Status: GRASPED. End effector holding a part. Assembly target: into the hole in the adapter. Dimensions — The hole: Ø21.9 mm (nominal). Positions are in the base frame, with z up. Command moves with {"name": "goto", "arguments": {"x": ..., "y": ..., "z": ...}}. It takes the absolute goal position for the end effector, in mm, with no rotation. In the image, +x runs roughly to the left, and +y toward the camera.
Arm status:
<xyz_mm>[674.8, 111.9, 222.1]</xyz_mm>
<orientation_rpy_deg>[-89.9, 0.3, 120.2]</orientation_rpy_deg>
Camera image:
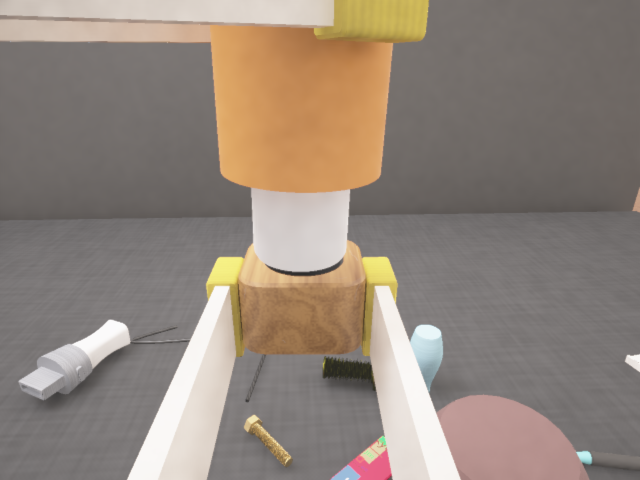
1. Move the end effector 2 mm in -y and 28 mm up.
{"name": "goto", "arguments": {"x": 674.8, "y": 109.9, "z": 250.1}}

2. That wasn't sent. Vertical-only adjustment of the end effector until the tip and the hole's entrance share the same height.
{"name": "goto", "arguments": {"x": 674.8, "y": 111.9, "z": 210.3}}
